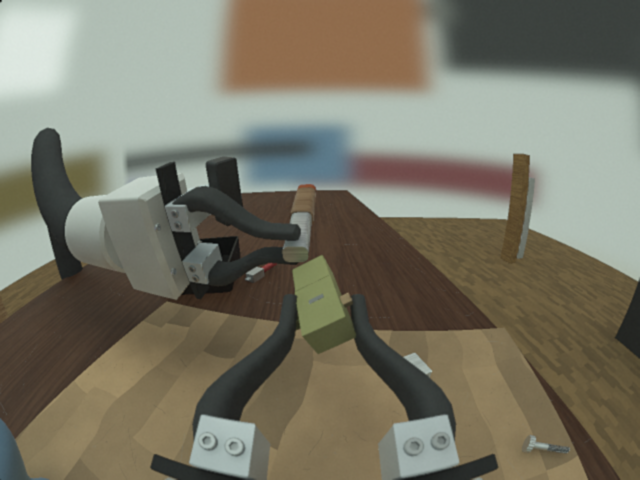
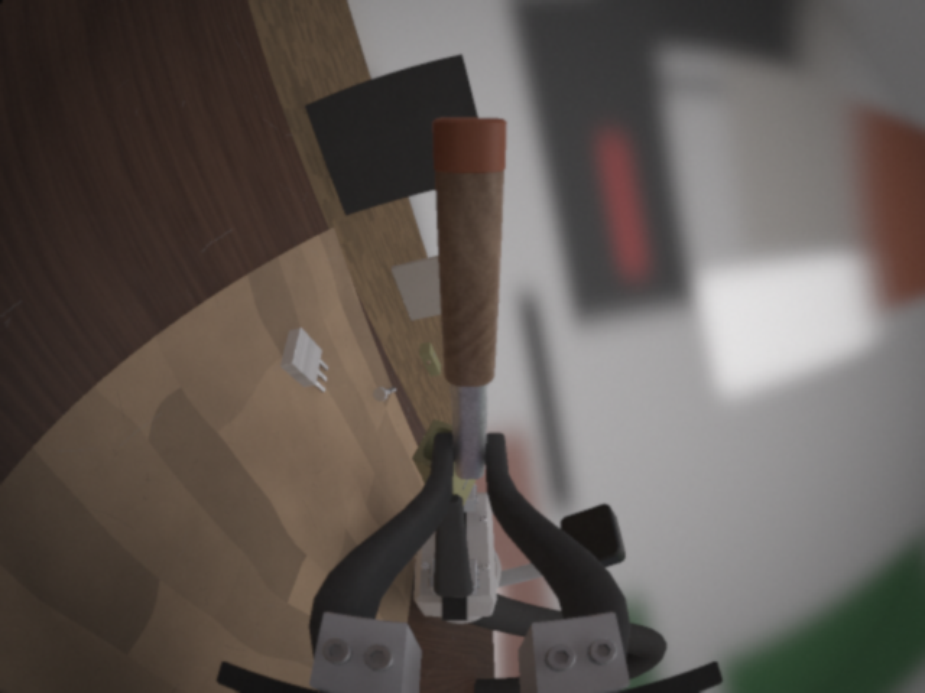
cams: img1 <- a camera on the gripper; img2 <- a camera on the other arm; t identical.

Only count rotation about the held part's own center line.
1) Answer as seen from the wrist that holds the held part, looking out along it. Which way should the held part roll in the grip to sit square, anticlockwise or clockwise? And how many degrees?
Clockwise, 25°
